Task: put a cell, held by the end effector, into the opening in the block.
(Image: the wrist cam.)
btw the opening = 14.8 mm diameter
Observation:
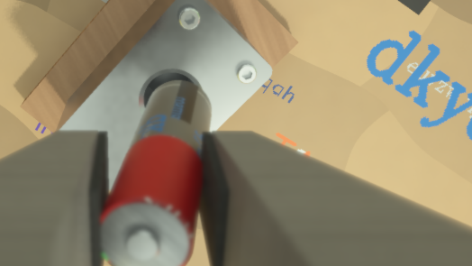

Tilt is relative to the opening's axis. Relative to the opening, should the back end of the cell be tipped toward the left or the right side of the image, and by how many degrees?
Toward the right side, 10 degrees

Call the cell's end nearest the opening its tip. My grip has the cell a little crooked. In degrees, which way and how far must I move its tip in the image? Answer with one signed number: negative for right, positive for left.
10°

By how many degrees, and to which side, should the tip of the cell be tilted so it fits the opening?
10° to the left

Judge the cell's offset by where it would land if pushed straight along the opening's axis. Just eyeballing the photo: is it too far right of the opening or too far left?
It's too far right.

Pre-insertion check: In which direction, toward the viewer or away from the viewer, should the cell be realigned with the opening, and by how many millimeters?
Away from the viewer, 5 mm

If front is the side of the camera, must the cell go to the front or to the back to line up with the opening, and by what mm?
To the back, 5 mm.

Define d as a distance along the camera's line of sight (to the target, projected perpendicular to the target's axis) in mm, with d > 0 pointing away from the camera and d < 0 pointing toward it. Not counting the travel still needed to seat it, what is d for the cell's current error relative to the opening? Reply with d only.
-5
